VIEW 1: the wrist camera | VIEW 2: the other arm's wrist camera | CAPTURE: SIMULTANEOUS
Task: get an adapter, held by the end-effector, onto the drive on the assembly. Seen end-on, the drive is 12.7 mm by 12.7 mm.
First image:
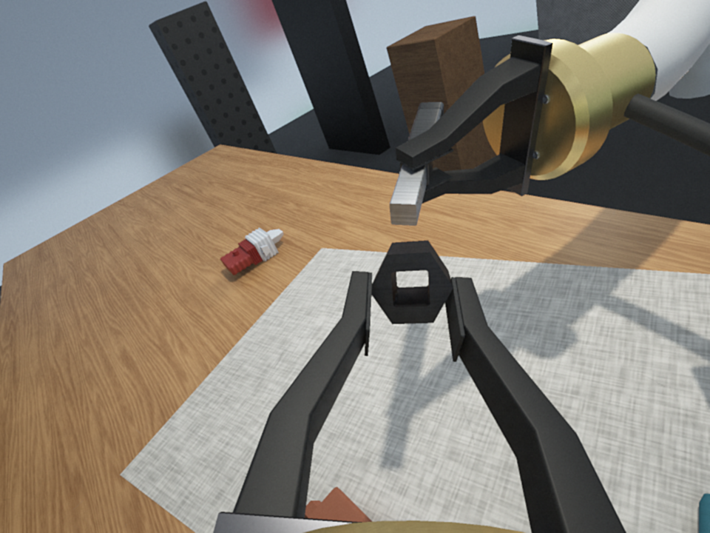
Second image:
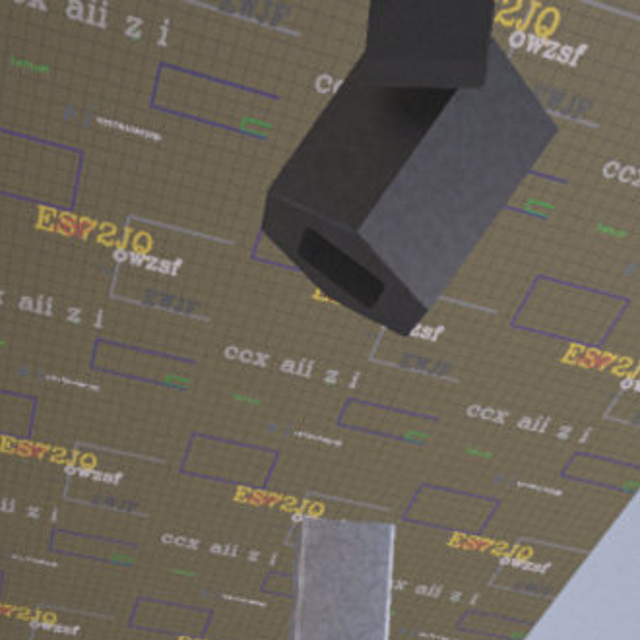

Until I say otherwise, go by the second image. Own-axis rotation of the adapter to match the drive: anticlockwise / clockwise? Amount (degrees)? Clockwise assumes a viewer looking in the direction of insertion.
4° clockwise
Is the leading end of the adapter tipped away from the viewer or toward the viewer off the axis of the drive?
Away
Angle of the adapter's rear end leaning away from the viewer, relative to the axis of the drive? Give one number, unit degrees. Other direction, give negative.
-6
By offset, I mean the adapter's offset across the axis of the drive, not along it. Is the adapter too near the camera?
Yes
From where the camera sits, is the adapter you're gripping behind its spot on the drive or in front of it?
In front
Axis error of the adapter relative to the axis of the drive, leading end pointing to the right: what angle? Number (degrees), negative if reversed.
-32
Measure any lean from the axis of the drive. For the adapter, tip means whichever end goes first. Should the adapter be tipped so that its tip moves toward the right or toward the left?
Its tip should move toward the right.
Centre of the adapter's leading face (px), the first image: [411, 271]
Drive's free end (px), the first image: [403, 214]
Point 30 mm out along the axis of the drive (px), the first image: [391, 257]
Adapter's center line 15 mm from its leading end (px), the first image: [411, 280]
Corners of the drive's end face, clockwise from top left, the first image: [389, 203], [416, 204], [417, 226], [391, 224]
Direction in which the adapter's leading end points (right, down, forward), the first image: [0.15, -0.21, 0.97]
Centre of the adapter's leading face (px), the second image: [339, 269]
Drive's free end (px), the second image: [343, 531]
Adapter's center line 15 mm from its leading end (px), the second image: [405, 176]
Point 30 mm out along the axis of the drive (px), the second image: [356, 326]
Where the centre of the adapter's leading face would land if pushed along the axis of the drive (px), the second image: [324, 513]
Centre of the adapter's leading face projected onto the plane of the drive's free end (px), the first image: [422, 222]
